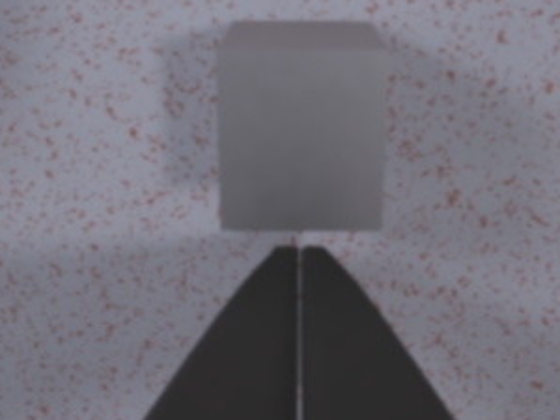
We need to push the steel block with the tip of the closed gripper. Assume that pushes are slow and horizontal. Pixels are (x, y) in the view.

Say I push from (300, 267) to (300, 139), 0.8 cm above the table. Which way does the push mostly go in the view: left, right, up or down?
up

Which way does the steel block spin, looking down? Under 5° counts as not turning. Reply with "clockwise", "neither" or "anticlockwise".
neither
